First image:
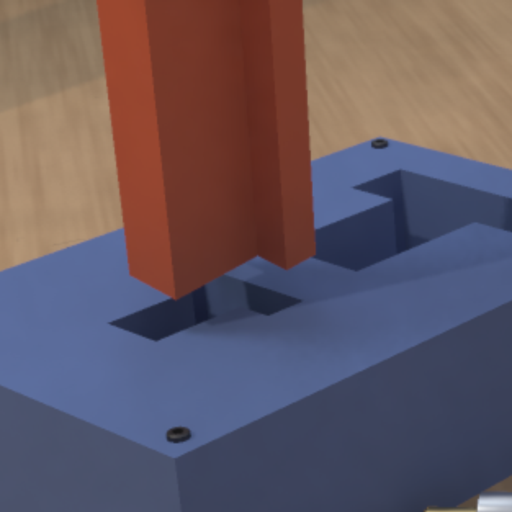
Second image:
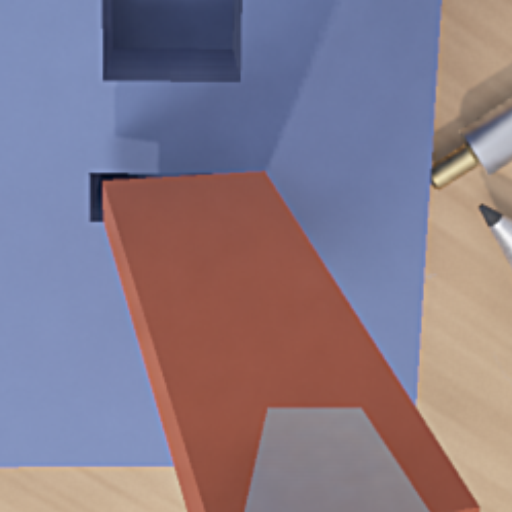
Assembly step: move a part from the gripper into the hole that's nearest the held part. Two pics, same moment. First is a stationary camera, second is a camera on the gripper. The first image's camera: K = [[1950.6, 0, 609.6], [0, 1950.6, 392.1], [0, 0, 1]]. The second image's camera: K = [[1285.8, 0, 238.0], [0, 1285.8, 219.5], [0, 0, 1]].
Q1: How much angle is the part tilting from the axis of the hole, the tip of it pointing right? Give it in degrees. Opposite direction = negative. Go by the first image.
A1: -1
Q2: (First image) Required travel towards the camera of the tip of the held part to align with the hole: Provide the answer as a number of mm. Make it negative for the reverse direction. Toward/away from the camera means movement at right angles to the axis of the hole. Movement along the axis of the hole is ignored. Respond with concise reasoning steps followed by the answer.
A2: The first image: tip at (209, 257), hole at (193, 307)
The second image: tip at (184, 251), hole at (171, 251)
Let g be the gap along the axis, d the offset away from the first image's camera, and s the offset to the right in the first image
s ≈ 4.2 mm
In the first image it looks 9.3 mm out along the axis: 0.93 g + 0.37 d = 9.3
In the second image it looks 2.4 mm across the axis (right is positive): -0.79 d + 0.61 s = 2.4
Solving: g = 9.9 mm, d = 0.2 mm
Answer: 0.2
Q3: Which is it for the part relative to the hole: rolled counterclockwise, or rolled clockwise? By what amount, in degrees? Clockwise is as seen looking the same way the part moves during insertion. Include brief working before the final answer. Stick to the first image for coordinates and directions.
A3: Across its tip, its midline runs from (152, 287) to (264, 228)
Matched to the hole, that would run from (151, 287) to (264, 229)
So it's rolled about 1° counterclockwise
Answer: 1° counterclockwise
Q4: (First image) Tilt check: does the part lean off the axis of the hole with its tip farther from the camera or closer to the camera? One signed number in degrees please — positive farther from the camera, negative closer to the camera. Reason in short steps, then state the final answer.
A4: If it were straight, the part would be seen about 69° from end-on
It's seen about 58° from end-on
Its tail end leans 69 - 58 = 11° closer to the camera, so its tip points farther from the camera
Answer: 11
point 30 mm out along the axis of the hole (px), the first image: (175, 161)
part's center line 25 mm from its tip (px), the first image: (199, 143)
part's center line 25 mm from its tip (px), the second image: (210, 313)
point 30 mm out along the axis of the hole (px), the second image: (170, 308)
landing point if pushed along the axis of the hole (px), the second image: (184, 234)
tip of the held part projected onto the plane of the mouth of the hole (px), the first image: (215, 304)
